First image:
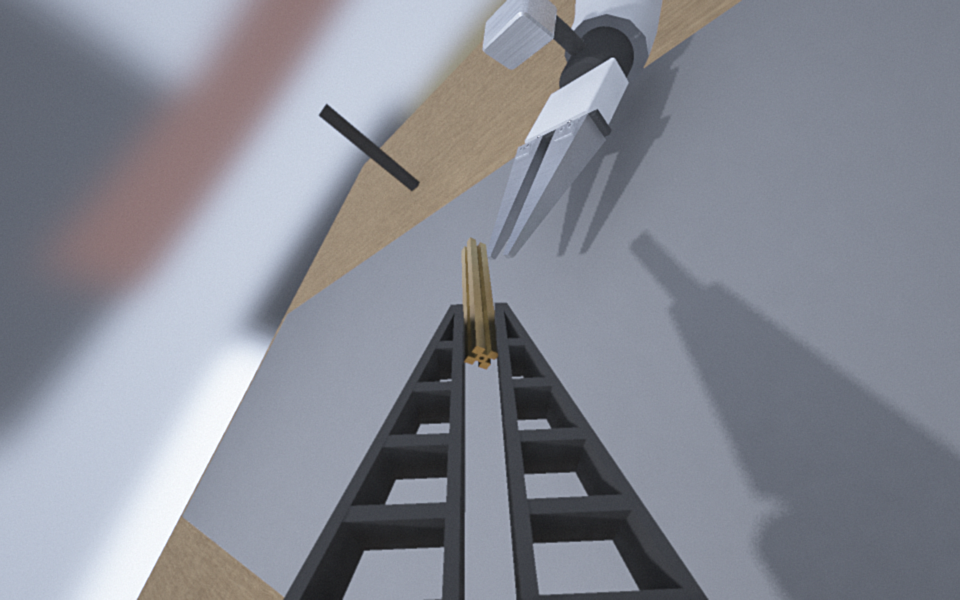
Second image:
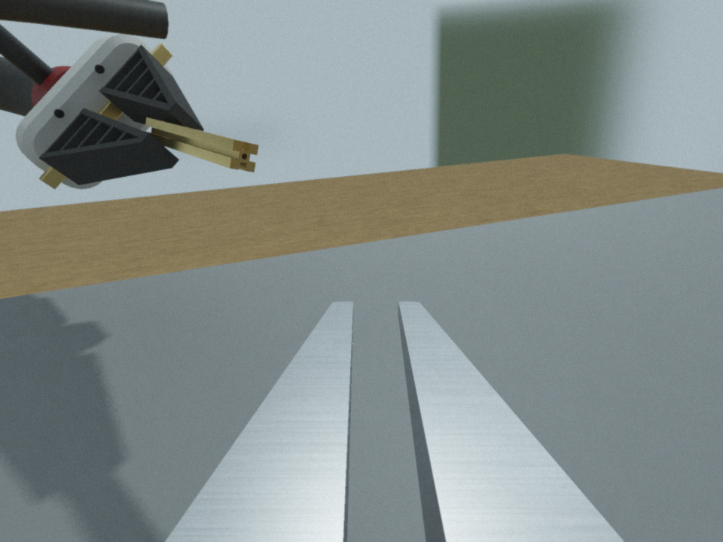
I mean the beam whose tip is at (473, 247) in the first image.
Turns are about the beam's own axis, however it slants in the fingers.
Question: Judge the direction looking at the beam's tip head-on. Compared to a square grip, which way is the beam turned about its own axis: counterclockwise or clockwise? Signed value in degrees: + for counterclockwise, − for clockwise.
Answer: 31
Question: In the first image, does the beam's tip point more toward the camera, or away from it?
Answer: Away
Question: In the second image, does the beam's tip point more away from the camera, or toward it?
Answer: Toward
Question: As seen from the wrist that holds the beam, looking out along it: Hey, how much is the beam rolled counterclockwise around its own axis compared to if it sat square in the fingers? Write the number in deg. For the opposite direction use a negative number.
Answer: -31
